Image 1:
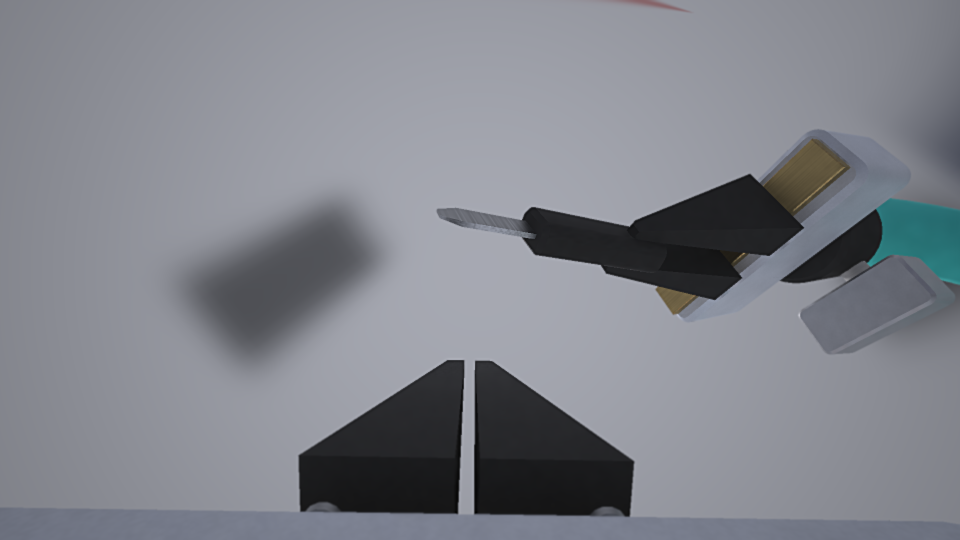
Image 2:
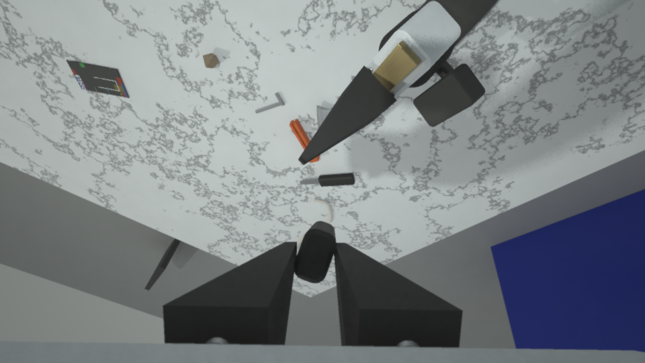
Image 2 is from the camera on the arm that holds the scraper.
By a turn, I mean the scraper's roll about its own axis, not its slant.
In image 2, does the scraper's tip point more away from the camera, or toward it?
away
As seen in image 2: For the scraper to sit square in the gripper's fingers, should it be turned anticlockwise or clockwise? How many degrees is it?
19 deg anticlockwise
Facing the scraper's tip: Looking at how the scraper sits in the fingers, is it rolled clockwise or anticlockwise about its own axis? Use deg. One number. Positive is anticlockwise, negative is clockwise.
19
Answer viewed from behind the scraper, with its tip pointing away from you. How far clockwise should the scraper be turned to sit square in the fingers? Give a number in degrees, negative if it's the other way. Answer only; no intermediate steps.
-19
